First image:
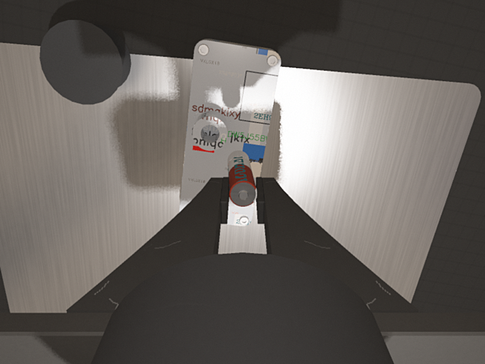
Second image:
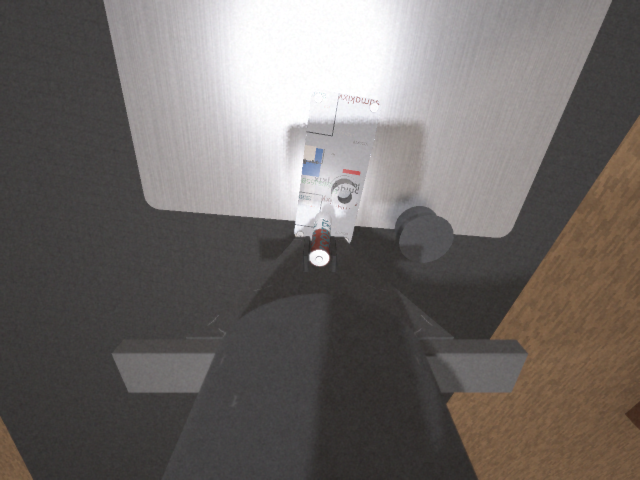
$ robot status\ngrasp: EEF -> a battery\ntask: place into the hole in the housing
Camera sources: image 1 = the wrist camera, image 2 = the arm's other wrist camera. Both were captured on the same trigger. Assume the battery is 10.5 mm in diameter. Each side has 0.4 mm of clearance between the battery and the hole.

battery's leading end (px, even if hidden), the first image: [238, 160]
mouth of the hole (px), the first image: [210, 134]
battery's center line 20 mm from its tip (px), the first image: [240, 173]
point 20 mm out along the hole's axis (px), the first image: [207, 144]
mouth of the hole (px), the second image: [344, 196]
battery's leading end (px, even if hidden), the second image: [323, 218]
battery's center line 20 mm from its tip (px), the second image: [321, 234]
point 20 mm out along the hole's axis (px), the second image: [346, 205]
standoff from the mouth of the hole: 44.7 mm
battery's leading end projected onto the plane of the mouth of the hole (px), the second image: [323, 196]
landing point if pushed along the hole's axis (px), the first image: [238, 134]

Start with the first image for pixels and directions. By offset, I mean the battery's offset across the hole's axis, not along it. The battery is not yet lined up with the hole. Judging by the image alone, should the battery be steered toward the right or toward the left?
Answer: Toward the left

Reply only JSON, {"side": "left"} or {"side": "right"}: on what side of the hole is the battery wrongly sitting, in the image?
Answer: {"side": "right"}

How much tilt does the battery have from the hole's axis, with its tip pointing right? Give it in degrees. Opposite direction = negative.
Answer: -2

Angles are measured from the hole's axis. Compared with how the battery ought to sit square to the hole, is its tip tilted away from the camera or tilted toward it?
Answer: Away from the camera

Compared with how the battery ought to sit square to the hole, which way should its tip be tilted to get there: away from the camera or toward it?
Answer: Toward it
